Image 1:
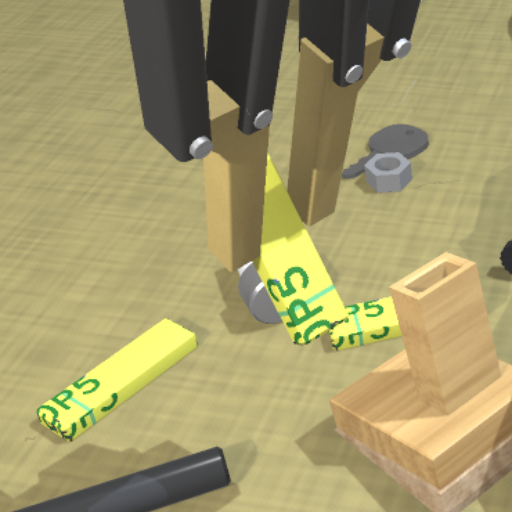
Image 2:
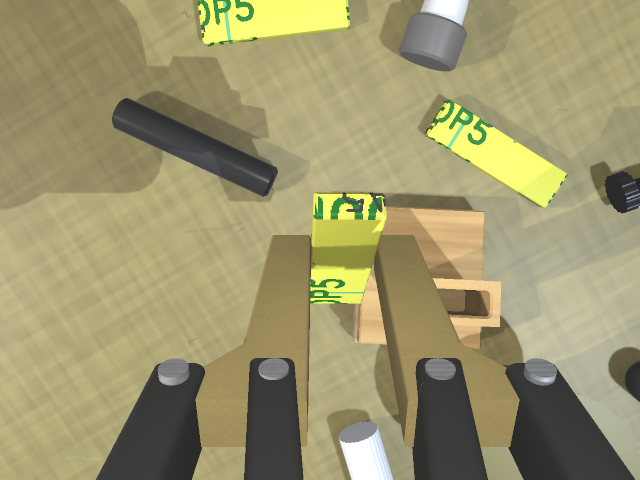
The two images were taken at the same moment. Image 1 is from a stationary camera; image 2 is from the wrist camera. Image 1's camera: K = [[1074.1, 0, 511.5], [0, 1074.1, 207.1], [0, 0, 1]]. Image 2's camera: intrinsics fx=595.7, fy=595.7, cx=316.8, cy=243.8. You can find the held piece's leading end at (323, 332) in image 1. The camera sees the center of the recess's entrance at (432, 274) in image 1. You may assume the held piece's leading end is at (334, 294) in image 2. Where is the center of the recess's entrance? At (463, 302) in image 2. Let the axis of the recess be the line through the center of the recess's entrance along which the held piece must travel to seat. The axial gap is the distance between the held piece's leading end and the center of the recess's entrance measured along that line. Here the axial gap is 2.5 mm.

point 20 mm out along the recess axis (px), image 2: (483, 305)

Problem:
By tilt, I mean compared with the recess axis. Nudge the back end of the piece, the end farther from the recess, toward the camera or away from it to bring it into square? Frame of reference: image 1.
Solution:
Toward the camera

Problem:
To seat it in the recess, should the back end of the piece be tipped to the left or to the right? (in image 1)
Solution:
right

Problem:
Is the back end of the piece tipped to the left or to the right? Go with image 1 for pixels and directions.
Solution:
left
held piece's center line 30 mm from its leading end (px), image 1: (270, 227)
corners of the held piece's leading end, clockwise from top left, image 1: (298, 345), (338, 320), (347, 319), (307, 344)
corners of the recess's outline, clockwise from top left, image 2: (435, 288), (491, 291), (490, 316), (434, 314)
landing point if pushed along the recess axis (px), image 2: (334, 293)
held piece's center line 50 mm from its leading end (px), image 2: (349, 207)

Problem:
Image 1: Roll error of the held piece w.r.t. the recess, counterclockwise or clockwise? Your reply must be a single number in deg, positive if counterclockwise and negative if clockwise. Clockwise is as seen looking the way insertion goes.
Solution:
3

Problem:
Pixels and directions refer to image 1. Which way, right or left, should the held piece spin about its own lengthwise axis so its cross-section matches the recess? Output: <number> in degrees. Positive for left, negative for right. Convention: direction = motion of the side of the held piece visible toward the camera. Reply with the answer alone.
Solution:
3

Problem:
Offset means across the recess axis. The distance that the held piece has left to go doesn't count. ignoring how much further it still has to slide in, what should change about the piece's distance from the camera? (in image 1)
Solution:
make it farther

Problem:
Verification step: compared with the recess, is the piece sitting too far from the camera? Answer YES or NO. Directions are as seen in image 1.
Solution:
NO
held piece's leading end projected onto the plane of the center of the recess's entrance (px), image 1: (325, 340)

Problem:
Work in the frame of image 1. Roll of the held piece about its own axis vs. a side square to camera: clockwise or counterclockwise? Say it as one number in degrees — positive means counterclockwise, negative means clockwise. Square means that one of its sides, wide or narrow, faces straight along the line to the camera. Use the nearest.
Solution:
26

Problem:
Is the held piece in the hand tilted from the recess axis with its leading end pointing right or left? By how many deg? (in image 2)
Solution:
left, 1°

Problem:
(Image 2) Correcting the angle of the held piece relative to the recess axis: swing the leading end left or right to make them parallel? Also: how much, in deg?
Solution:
right, 1°
